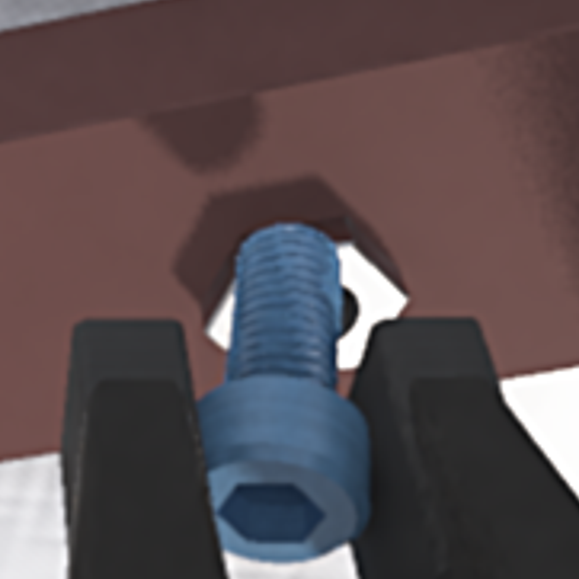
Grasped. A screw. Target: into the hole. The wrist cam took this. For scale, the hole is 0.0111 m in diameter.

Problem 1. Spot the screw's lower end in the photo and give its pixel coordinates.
(289, 261)
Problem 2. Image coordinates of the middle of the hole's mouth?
(306, 317)
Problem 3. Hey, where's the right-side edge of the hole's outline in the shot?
(361, 303)
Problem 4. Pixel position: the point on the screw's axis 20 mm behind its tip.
(277, 417)
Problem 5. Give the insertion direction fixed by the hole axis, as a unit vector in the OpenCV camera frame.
[-0.01, -0.70, 0.71]
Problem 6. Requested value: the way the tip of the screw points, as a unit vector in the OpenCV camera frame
[0.21, -0.69, 0.69]
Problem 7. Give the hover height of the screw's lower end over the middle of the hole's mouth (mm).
2.9
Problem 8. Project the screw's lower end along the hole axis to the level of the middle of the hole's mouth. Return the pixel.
(284, 240)
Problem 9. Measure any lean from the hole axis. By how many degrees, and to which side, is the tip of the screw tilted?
12.3° to the right
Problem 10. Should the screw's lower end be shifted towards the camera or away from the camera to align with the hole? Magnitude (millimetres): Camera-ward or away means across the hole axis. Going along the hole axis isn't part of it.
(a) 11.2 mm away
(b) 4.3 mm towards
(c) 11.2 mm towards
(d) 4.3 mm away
a
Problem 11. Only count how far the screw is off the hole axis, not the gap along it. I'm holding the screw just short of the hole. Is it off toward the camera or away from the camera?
It's off toward the camera.
